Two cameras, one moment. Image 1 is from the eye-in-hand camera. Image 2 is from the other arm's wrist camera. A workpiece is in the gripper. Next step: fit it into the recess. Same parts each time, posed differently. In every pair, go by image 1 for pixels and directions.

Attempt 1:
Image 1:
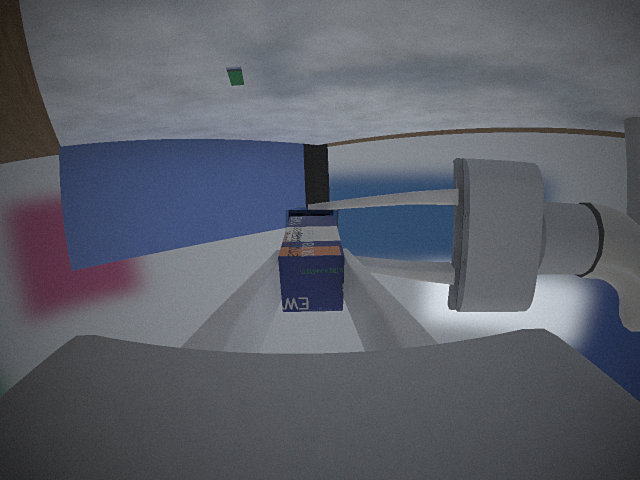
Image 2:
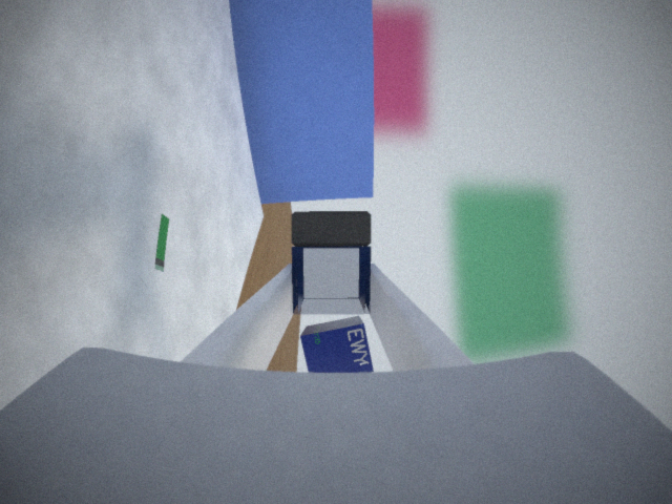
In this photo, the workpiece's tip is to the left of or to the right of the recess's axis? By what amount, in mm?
right, 5 mm
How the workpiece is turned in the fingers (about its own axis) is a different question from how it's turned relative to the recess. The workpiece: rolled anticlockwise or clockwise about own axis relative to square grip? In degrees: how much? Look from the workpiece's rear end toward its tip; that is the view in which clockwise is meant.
0 degrees
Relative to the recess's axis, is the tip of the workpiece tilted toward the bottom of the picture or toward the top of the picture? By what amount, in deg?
up, 11 degrees
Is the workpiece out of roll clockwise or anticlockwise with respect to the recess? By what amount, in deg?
0 degrees
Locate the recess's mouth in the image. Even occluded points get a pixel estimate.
[309, 234]
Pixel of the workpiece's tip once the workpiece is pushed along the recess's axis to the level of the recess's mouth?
[314, 235]
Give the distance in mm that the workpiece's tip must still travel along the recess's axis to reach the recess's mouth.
10 mm

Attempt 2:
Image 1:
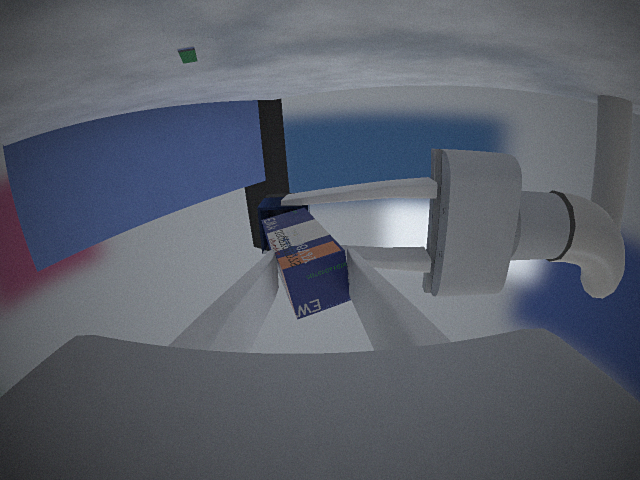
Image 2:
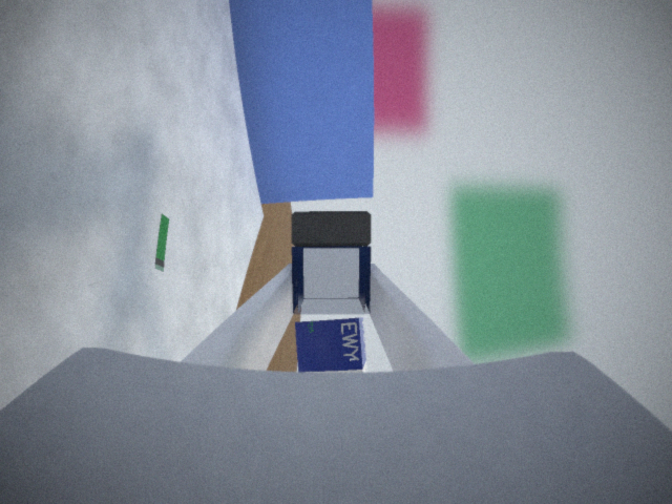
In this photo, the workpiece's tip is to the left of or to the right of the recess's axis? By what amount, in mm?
right, 4 mm
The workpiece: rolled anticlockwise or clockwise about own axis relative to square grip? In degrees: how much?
anticlockwise, 10 degrees
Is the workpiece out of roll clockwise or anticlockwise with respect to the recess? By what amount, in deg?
anticlockwise, 9 degrees
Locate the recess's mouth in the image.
[284, 230]
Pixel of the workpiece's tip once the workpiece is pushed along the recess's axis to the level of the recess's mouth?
[288, 230]
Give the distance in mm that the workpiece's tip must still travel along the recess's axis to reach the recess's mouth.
7 mm

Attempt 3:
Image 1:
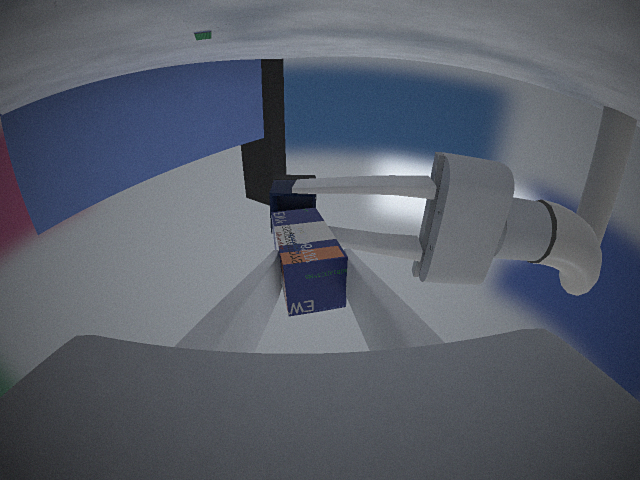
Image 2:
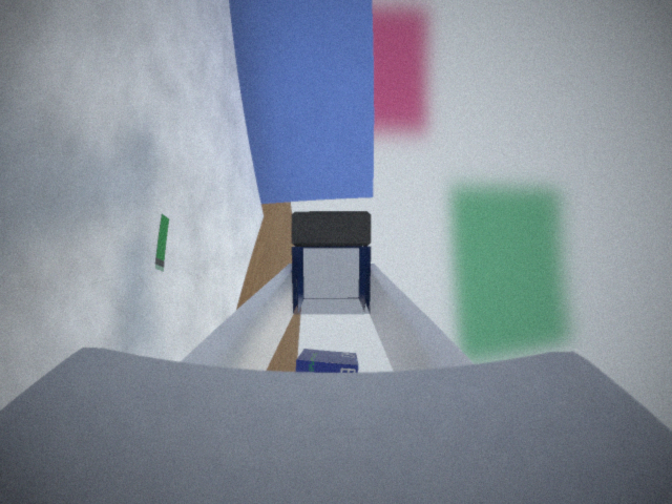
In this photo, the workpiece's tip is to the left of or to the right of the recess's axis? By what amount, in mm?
right, 3 mm
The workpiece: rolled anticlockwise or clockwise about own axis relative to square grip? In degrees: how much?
0 degrees
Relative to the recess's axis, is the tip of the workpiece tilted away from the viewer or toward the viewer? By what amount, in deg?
away, 6 degrees
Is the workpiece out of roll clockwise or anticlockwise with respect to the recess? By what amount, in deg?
anticlockwise, 3 degrees
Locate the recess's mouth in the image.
[292, 214]
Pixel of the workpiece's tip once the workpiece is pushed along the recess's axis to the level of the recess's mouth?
[296, 213]
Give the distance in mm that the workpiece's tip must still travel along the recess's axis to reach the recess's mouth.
30 mm

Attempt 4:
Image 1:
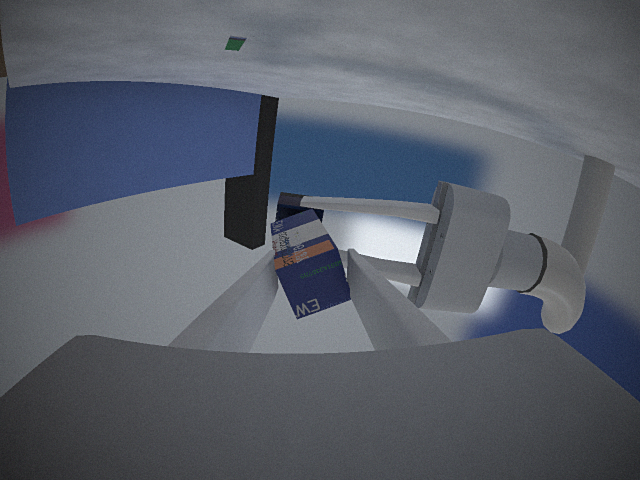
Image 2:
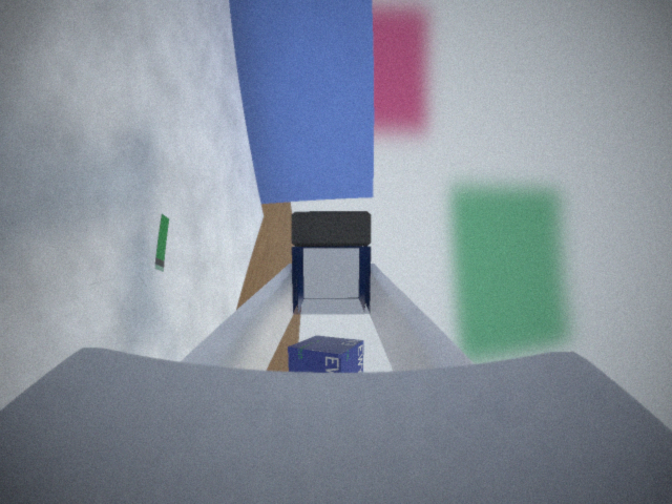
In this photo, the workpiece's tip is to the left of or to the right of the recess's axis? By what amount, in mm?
0 mm
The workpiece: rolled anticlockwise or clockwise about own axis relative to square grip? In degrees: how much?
anticlockwise, 16 degrees
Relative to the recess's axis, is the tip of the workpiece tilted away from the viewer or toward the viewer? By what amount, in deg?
toward, 1 degree
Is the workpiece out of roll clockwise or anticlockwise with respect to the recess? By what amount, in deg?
anticlockwise, 26 degrees
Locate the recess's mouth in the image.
[297, 228]
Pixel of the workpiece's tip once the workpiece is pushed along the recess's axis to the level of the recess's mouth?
[298, 226]
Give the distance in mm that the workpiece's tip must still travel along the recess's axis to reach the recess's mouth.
23 mm
